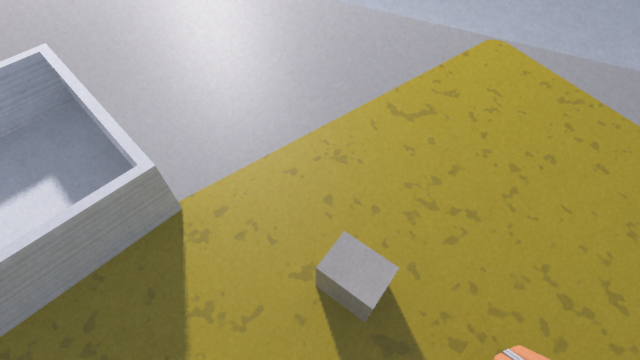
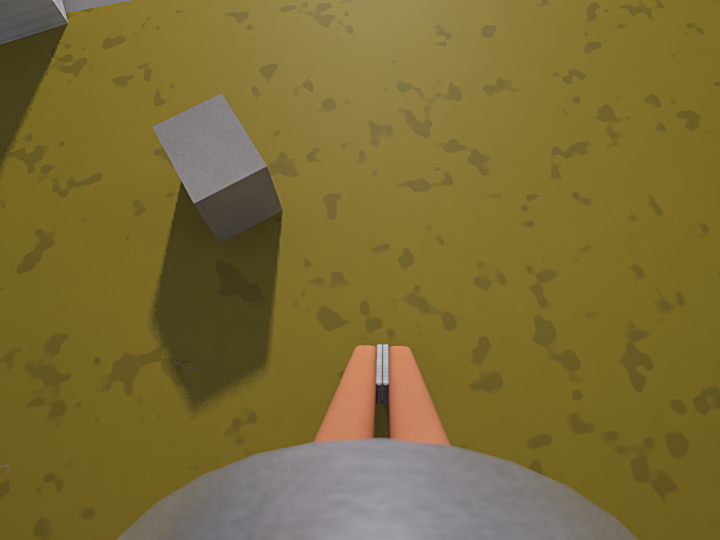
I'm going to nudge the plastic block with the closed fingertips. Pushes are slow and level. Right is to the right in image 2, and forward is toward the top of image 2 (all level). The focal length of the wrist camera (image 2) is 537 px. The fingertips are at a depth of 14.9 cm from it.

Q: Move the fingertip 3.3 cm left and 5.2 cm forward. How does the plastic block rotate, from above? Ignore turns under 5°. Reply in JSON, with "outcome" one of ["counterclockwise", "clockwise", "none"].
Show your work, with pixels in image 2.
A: The push goes from (382, 353) to (276, 192).
In image 2, it goes mostly up.
The center of mass is at (220, 170). Projected to the push's height, it's at (226, 182).
The push's line passes right of the center of mass.
Pushing up, right of the center of mass, turns it counterclockwise.
Answer: {"outcome": "counterclockwise"}

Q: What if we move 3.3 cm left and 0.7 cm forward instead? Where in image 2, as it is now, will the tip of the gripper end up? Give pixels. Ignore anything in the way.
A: (267, 328)
